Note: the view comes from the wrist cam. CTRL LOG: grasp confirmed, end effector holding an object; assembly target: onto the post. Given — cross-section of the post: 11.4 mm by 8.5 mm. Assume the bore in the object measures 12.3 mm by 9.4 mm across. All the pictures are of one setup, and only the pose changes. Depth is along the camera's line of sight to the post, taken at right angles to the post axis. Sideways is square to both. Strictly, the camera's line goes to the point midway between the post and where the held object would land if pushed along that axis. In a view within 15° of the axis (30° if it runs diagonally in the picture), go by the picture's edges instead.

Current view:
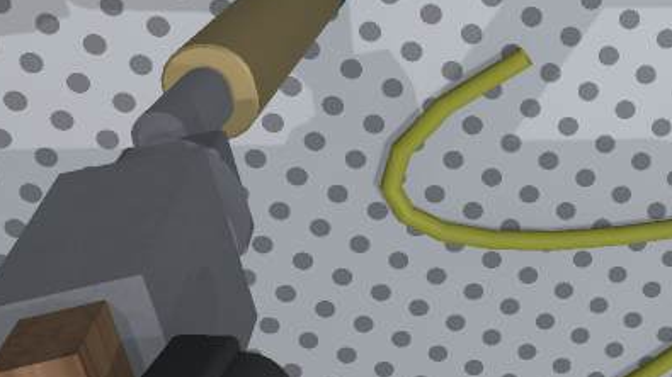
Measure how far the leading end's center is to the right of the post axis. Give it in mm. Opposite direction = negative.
6

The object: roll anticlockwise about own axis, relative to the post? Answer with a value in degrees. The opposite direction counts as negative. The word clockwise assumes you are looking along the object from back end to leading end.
1

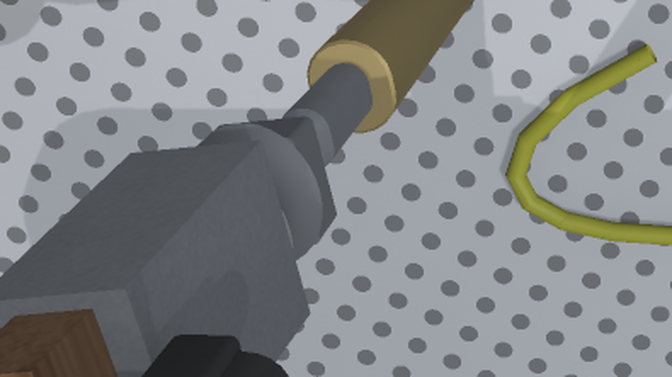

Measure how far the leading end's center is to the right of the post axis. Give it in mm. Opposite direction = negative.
0

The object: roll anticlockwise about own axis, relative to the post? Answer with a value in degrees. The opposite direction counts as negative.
0

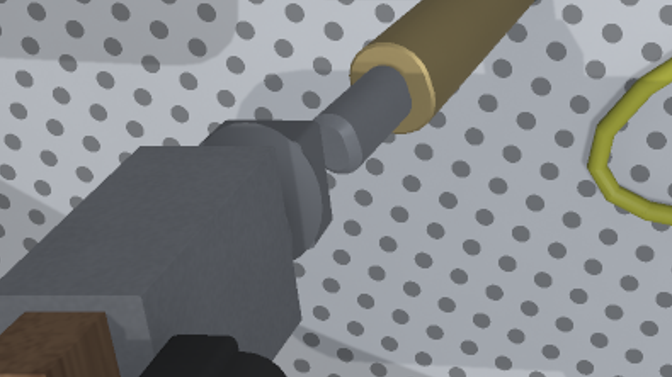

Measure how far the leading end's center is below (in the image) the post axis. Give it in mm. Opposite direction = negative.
-3

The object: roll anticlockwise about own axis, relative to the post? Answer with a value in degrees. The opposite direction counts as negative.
-12

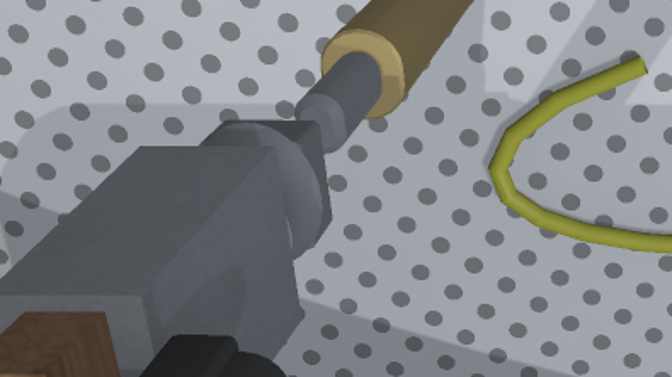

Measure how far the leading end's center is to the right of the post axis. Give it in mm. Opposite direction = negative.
0

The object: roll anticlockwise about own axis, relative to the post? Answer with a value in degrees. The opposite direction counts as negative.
0

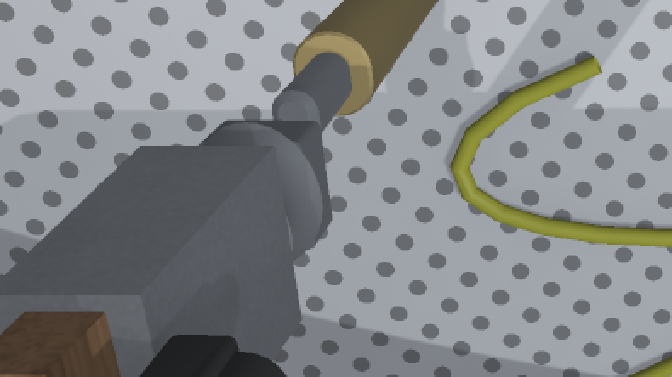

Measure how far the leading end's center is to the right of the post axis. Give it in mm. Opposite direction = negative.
8

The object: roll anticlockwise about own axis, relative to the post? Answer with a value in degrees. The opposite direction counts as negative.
0
